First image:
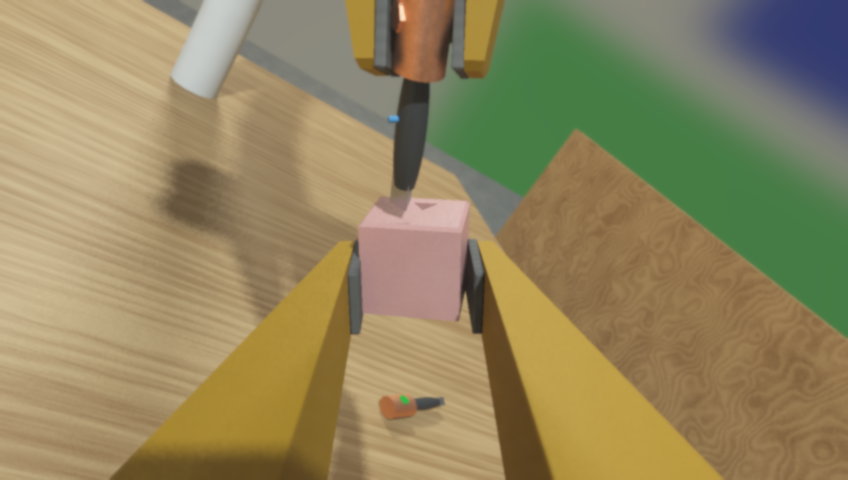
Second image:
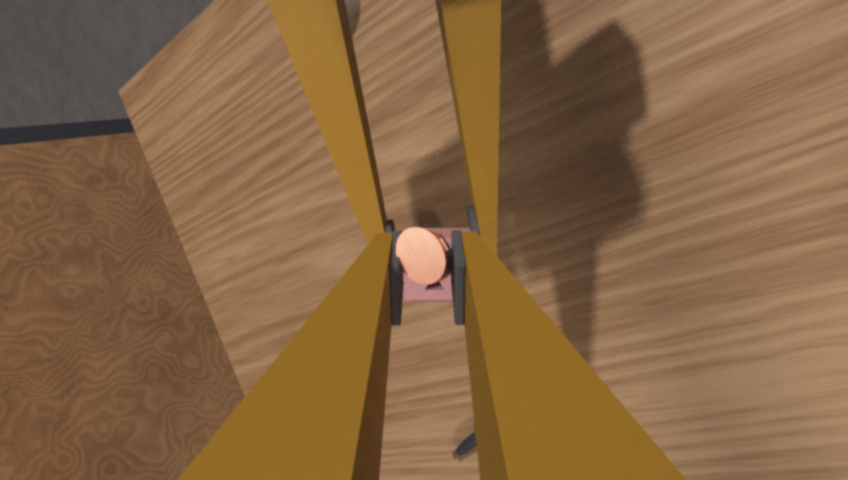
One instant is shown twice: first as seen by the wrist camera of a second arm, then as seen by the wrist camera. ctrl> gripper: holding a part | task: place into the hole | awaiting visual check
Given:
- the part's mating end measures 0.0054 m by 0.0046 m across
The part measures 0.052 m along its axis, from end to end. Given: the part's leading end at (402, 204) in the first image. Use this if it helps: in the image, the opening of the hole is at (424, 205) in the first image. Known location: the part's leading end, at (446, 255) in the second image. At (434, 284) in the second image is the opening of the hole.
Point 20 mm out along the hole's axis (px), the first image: (425, 128)
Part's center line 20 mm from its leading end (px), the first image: (411, 128)
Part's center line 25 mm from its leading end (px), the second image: (435, 255)
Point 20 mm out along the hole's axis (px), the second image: (435, 300)
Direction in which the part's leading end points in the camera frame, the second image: [0.15, 0.02, 0.99]
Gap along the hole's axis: 3 mm
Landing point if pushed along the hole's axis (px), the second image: (446, 253)
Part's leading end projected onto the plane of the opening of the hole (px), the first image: (402, 218)
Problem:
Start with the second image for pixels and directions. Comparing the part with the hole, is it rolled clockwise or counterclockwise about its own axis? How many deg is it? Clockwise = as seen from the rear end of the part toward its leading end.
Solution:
30° counterclockwise
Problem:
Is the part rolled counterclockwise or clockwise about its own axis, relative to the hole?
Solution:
Counterclockwise
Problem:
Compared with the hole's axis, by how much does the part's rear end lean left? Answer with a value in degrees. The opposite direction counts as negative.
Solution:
9
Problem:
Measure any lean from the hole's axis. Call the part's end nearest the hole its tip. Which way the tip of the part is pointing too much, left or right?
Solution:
It points too much to the right.
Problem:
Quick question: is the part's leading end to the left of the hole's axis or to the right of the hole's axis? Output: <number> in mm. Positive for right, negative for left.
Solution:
4
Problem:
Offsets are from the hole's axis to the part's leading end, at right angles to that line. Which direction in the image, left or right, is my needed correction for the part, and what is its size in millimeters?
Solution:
Left, 4 mm
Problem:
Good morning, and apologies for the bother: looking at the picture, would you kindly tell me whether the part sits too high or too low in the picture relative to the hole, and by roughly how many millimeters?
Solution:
Too high, by 10 mm
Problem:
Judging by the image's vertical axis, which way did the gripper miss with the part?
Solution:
Up
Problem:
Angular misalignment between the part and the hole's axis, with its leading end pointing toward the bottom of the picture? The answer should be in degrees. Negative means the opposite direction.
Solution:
11
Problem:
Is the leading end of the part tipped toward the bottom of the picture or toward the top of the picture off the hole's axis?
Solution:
Down
